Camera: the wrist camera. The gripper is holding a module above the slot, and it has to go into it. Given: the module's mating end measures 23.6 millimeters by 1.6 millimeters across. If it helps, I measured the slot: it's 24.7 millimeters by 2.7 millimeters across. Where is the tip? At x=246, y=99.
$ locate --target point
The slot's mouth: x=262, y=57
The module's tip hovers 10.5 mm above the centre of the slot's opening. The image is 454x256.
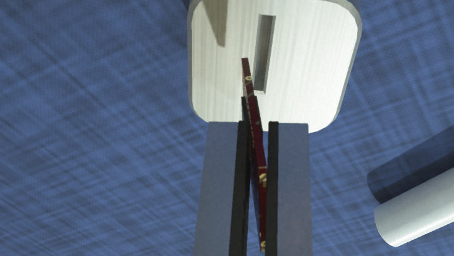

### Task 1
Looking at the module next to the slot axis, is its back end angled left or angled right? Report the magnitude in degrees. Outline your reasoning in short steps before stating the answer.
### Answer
Tip at x=246, y=99
30 mm back along its center line: x=258, y=179
If it were straight, that would be at x=240, y=197
The difference has a component of 17.4 px right
At about 4.69 px/mm, that's 17.4 / 4.69 = 3.7 mm
Its back end leans asin(3.7 / 30) = 7° that way, so its tip points left
Answer: Right, 7 deg
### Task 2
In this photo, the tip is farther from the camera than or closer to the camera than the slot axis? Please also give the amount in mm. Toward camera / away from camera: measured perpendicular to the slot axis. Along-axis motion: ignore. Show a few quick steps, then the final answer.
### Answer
Tip at x=246, y=99, slot at x=262, y=57
Gap along the axis ≈ 10.5 mm
Pushed straight in, it lands at x=248, y=70
Its miss has a component of 14.2 px farther from the camera
Scale that way ≈ 2.97 px/mm
Offset = 14.2 / 2.97 = 4.8 mm
Answer: Farther, 4.8 mm
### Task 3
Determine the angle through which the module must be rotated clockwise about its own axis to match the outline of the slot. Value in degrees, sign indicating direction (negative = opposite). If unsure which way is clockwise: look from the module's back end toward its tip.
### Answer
+6
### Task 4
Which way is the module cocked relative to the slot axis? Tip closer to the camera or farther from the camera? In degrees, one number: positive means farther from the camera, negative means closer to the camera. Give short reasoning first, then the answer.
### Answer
If it were straight, the module would be seen about 45° from end-on
It's seen about 34° from end-on
Its back end leans 45 - 34 = 11° closer to the camera, so its tip points farther from the camera
Answer: +11
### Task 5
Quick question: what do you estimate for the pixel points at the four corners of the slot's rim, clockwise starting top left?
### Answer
x=261, y=16, x=272, y=17, x=263, y=92, x=253, y=92
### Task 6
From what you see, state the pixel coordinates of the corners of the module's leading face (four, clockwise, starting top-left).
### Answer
x=241, y=57, x=248, y=57, x=250, y=136, x=244, y=136
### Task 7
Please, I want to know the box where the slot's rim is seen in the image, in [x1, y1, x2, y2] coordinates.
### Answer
[253, 16, 272, 92]
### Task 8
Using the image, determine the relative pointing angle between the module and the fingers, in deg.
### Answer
13 deg
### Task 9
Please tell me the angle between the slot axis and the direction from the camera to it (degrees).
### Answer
40 deg
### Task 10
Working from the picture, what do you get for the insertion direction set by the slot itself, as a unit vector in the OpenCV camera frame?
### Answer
[0.01, -0.78, 0.62]
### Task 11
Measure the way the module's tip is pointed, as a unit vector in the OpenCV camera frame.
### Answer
[-0.13, -0.65, 0.75]
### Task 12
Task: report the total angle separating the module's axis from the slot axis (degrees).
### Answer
13 deg
